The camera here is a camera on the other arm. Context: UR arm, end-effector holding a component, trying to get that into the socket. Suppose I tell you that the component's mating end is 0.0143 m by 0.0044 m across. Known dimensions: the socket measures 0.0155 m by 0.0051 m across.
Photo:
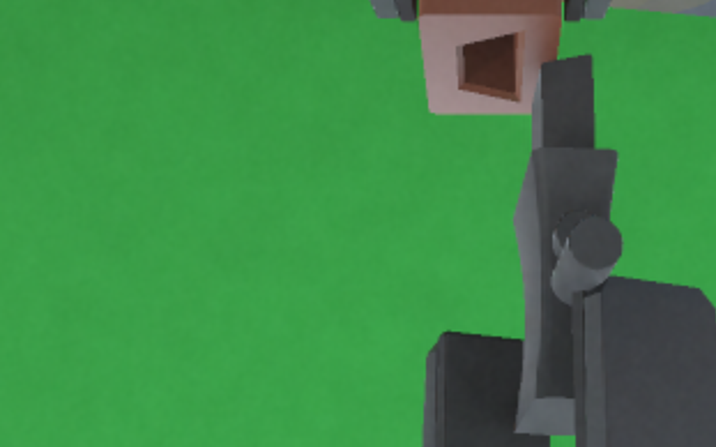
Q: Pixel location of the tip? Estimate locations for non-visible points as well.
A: (559, 81)

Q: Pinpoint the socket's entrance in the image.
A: (490, 68)

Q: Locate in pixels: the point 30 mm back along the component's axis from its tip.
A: (566, 408)

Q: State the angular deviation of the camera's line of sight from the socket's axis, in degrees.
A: 67 deg

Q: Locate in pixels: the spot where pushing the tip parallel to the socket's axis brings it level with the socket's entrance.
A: (559, 69)

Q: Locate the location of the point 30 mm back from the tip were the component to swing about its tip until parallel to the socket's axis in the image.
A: (566, 408)
